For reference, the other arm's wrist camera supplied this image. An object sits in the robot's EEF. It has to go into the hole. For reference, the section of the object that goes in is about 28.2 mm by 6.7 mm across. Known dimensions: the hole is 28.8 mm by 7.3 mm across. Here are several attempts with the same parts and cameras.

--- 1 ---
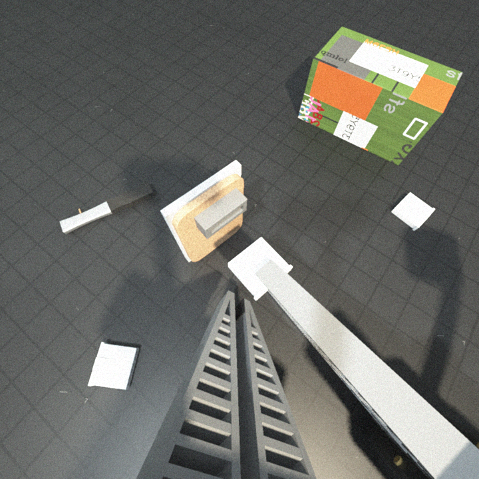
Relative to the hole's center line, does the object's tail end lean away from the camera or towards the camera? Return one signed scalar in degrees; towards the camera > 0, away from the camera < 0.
0
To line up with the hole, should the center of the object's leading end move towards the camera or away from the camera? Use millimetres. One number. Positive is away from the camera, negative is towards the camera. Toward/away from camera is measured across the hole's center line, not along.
4.6
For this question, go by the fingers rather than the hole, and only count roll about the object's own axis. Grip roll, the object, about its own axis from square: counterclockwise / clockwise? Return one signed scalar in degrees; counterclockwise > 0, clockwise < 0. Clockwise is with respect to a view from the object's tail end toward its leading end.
-12
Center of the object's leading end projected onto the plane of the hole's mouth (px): [218, 223]
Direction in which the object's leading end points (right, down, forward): [-0.65, -0.70, 0.29]

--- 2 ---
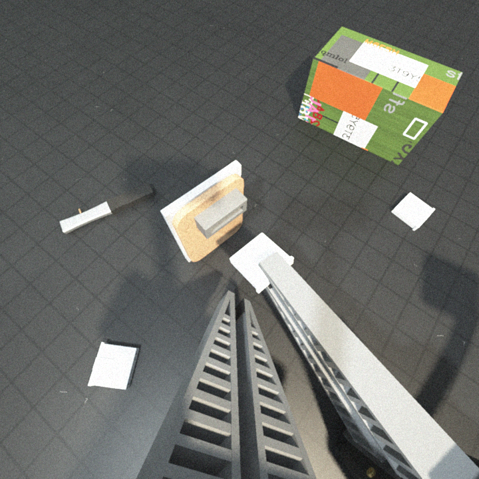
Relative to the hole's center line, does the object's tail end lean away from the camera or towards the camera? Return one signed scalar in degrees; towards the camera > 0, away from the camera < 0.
10
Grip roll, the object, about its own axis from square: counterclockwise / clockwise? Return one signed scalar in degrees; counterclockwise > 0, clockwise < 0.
0
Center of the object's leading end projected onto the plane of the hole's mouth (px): [223, 222]
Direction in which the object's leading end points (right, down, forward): [-0.65, -0.61, 0.46]

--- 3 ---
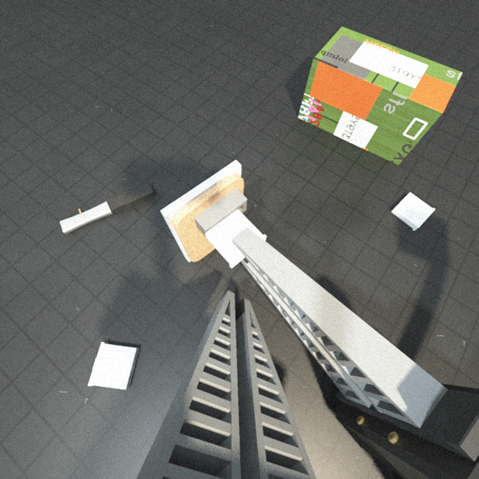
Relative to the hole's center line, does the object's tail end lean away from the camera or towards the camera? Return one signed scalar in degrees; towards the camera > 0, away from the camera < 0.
0
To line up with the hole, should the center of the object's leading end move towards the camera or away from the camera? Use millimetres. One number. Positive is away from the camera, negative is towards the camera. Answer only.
2.6
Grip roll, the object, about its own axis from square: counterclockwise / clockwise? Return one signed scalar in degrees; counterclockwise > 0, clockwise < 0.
0
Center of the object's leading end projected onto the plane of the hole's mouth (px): [221, 222]
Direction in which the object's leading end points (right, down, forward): [-0.65, -0.70, 0.29]

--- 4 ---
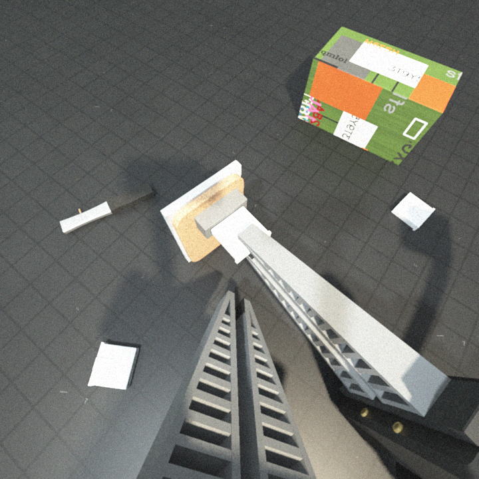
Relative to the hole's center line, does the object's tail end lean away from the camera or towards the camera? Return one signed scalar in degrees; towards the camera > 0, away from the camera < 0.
0
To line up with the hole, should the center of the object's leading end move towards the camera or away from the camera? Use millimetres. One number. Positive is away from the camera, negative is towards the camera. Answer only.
0.0
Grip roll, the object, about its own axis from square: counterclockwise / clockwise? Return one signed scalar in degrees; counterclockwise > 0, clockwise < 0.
0
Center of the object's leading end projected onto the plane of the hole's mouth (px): [227, 219]
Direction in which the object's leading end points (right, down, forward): [-0.65, -0.70, 0.29]

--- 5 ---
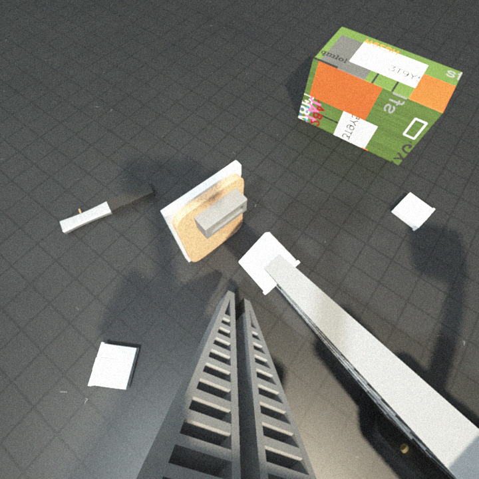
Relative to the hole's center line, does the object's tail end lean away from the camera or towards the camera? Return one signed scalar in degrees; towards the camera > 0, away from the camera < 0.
-2
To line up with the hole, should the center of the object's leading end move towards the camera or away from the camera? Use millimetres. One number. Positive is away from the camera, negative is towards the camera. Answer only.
0.3
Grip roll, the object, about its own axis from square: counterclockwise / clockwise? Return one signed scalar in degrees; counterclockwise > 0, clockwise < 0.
28
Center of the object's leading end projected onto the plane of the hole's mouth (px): [227, 219]
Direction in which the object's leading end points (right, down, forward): [-0.65, -0.72, 0.25]

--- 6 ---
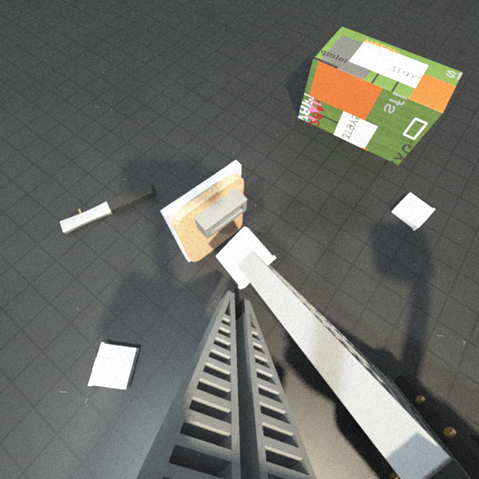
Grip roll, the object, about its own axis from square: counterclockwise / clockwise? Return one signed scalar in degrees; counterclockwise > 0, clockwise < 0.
11
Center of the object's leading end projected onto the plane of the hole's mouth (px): [218, 227]
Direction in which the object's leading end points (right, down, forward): [-0.62, -0.73, 0.30]

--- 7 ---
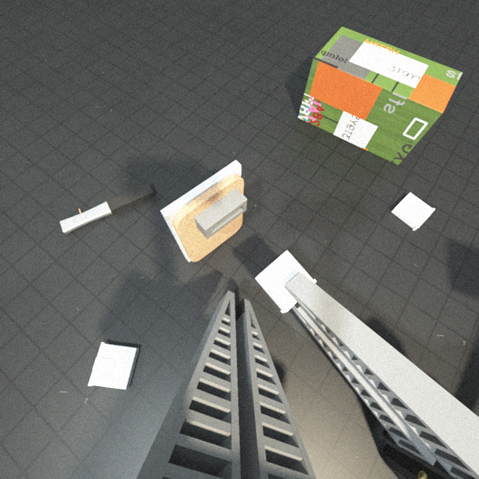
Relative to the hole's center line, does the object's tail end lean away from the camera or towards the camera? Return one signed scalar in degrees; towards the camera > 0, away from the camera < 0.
-10
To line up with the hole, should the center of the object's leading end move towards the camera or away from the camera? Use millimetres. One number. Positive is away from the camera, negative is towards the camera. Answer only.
-2.1
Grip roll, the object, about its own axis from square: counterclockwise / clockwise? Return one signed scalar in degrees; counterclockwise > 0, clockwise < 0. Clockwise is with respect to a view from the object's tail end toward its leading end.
-10
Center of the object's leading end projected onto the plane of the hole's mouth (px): [229, 219]
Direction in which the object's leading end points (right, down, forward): [-0.65, -0.75, 0.12]

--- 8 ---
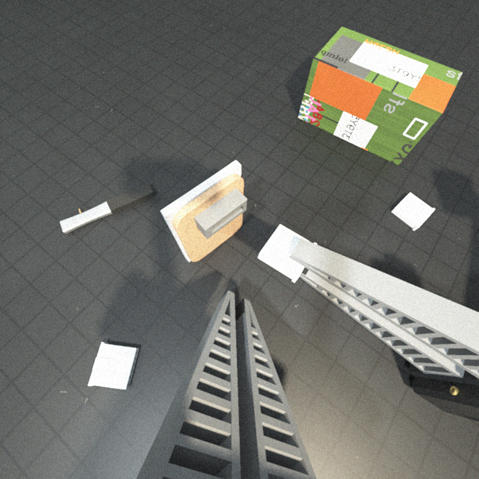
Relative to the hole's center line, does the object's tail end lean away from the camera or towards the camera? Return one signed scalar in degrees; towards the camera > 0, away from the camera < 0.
-6
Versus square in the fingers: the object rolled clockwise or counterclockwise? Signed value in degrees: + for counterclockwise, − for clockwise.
-11
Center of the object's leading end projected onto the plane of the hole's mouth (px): [238, 209]
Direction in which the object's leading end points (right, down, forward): [-0.84, -0.51, 0.18]
